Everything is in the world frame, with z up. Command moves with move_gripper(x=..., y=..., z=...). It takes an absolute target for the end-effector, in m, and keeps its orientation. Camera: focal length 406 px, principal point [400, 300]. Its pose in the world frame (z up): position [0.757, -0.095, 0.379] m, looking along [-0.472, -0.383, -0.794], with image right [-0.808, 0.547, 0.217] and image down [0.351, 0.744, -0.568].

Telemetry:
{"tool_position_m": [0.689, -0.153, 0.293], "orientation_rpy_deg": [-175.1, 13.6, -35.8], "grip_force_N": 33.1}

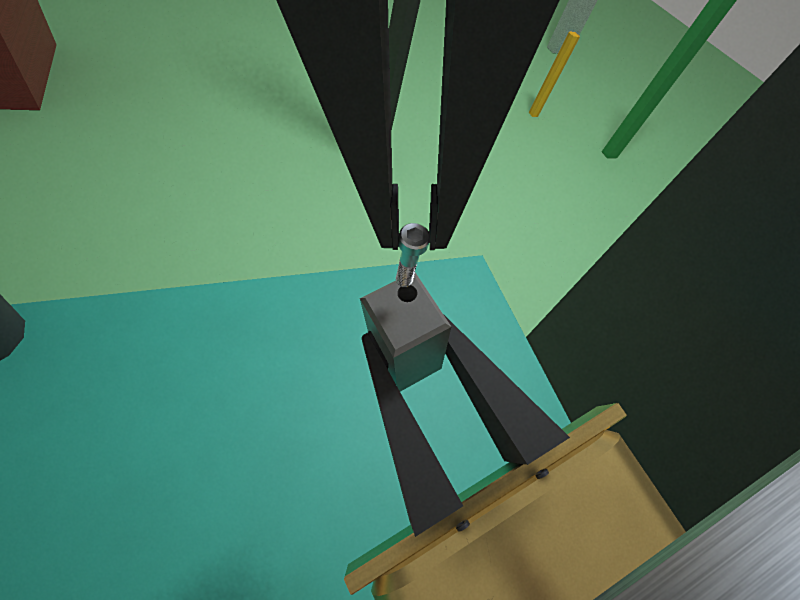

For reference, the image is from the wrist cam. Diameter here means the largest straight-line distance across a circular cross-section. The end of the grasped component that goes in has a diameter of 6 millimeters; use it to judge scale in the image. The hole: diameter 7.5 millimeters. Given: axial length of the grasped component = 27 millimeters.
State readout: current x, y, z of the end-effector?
[0.689, -0.153, 0.293]
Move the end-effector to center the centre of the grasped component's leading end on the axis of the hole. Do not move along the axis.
move_gripper(x=0.688, y=-0.153, z=0.293)
